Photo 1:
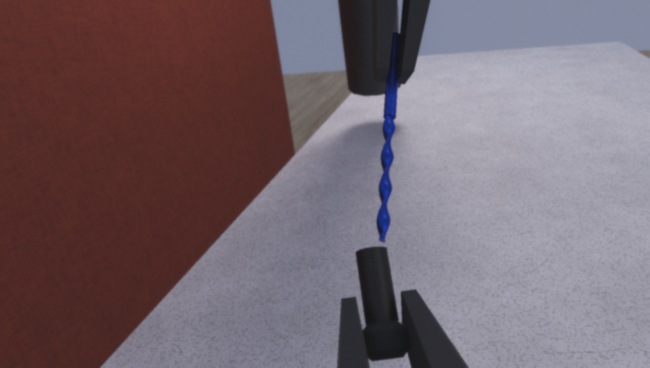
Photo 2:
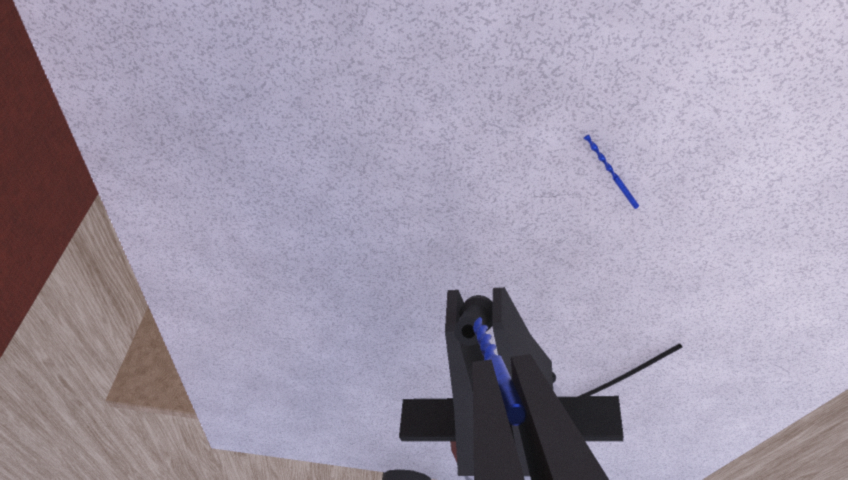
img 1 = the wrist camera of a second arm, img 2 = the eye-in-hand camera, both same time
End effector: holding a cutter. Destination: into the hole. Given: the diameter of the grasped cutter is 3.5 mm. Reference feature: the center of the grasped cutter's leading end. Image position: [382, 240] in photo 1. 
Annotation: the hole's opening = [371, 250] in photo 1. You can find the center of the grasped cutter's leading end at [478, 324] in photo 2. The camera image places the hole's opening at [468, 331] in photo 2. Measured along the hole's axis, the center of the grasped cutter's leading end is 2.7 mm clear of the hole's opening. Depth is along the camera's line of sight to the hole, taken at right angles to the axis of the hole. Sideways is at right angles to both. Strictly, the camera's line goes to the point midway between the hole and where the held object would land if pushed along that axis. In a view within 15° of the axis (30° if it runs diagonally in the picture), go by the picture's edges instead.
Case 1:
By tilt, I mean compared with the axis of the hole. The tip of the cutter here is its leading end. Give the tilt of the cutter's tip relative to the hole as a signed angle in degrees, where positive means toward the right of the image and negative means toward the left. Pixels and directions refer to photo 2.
-11°

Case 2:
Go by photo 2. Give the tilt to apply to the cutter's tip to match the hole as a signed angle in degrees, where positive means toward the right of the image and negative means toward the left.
+11°

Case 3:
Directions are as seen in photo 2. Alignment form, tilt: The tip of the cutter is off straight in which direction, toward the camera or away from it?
The tip is off straight by 6° away from the camera.

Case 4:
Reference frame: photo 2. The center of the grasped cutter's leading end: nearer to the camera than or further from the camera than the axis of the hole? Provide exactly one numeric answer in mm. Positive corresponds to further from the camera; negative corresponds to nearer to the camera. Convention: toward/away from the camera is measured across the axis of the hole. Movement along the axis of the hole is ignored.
-3.8

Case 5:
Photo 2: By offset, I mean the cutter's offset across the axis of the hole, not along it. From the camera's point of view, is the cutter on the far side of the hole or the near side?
The near side
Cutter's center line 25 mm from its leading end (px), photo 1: [387, 147]
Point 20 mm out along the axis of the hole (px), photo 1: [359, 172]
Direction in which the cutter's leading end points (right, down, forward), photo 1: [-0.10, 0.92, -0.37]
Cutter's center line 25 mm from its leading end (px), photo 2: [489, 350]
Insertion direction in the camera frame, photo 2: [0.20, -0.10, 0.98]
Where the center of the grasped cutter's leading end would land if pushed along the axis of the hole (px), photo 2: [480, 321]
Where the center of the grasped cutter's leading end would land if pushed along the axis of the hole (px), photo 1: [383, 251]

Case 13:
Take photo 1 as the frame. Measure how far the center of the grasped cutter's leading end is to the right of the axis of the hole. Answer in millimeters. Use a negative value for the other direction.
3.0
